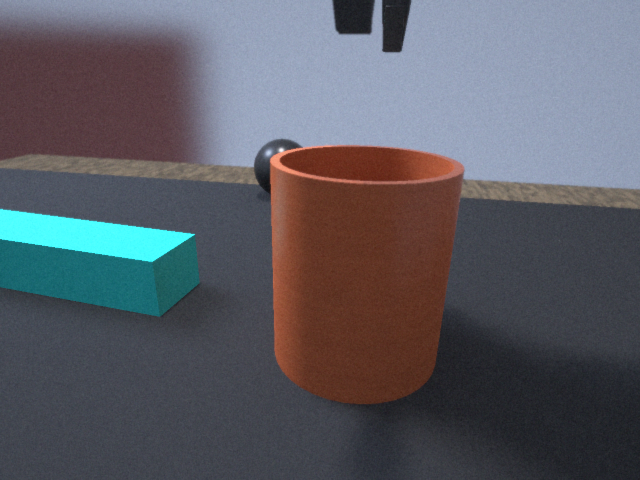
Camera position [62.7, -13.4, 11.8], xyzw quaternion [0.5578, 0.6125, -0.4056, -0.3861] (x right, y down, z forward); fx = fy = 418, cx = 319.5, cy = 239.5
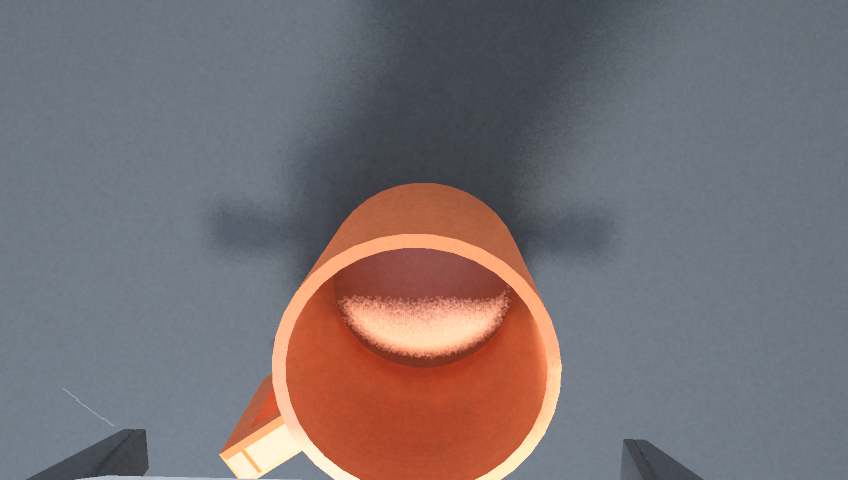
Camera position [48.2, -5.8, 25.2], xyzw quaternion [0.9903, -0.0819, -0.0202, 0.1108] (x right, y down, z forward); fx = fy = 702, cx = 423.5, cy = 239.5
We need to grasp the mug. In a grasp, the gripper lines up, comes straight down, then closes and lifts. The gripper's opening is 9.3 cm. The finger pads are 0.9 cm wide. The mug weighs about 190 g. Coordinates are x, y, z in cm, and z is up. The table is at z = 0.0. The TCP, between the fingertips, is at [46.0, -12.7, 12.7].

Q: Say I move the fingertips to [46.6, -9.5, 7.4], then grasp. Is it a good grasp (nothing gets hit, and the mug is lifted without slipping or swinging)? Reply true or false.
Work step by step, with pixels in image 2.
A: Open fingertips: [224, 232] and [581, 237]
Their height above the table: 7.4 cm
Way in: clear.
The fingers overlap it by 1.2 cm from their tips.
They meet a corner or a slope.
That's too steep for friction to hold.
Answer: false
